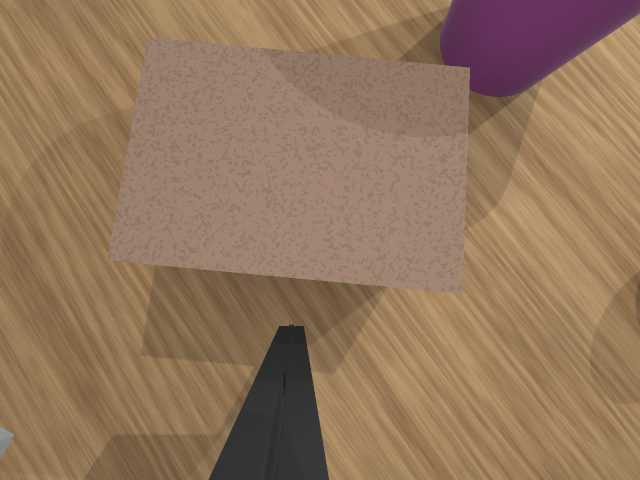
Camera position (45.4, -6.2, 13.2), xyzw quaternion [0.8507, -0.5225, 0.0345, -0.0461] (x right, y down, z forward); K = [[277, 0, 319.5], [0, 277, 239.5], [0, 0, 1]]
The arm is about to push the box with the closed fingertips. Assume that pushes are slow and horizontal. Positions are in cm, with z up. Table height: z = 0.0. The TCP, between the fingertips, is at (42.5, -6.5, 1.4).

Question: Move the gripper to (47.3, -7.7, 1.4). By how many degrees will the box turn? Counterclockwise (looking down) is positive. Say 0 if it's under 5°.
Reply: 23

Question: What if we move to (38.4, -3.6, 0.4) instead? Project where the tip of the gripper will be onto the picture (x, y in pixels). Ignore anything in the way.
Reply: (191, 389)

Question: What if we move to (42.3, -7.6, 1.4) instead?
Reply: (314, 357)
